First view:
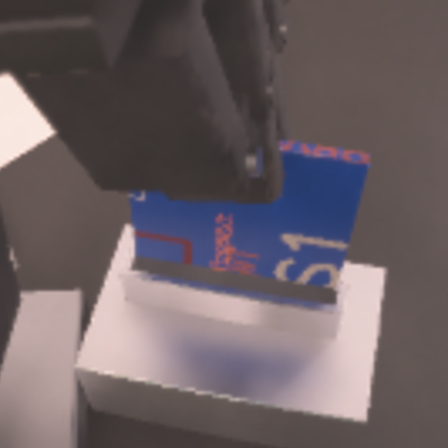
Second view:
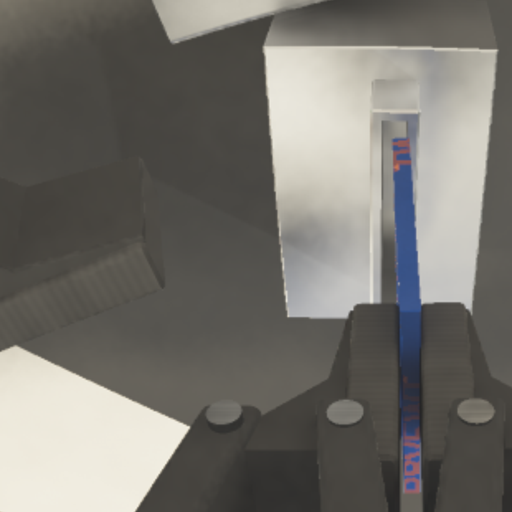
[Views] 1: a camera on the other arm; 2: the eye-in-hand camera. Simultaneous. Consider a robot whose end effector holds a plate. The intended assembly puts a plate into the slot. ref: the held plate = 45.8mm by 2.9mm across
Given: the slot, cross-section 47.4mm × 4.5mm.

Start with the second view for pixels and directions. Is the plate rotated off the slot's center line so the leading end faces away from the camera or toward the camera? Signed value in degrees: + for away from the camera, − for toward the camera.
-2

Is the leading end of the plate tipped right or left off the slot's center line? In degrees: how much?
Left, 2 degrees

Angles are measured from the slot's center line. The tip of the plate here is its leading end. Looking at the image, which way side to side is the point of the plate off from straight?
Left

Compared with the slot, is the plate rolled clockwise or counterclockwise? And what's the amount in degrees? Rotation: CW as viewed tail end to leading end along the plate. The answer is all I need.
Counterclockwise, 2 degrees

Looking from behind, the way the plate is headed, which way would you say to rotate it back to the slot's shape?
Clockwise.

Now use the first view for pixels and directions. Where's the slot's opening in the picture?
[233, 279]

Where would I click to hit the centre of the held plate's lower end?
[236, 267]

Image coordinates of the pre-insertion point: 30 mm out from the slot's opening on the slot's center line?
[231, 196]

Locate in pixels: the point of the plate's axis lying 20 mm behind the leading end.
[240, 210]

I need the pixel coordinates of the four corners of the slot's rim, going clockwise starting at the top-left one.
[135, 254], [338, 289], [335, 305], [129, 269]

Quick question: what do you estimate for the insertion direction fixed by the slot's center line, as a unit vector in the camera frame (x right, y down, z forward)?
[0.02, 0.60, 0.80]

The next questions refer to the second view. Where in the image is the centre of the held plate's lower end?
[402, 239]

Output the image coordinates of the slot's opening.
[392, 229]

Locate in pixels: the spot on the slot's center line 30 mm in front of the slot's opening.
[390, 343]

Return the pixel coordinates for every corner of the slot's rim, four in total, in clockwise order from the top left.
[381, 120], [407, 121], [402, 320], [380, 319]

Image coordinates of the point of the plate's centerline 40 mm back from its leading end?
[411, 410]

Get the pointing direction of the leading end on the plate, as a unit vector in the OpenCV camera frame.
[-0.03, -0.73, 0.68]

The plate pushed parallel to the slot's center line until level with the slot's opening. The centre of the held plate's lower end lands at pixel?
[402, 231]

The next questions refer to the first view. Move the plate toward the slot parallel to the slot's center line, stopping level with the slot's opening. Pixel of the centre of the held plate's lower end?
[236, 273]
